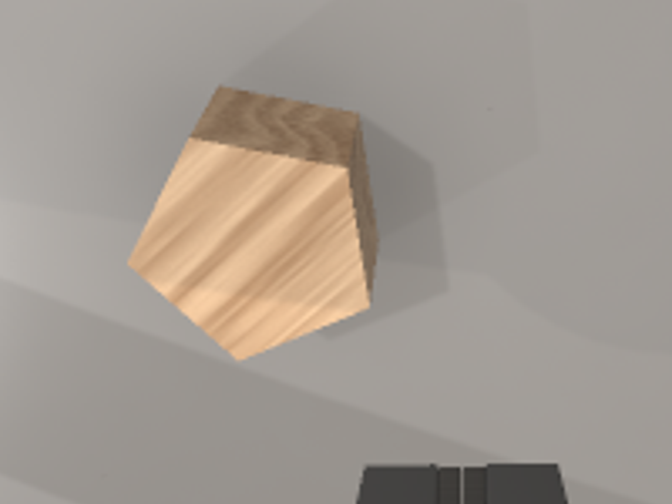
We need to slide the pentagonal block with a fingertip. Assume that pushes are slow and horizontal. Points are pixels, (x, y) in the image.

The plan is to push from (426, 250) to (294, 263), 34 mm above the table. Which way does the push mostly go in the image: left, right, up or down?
left

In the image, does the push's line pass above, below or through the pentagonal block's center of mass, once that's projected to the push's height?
Below it

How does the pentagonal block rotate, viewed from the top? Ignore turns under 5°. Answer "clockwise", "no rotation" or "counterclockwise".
clockwise
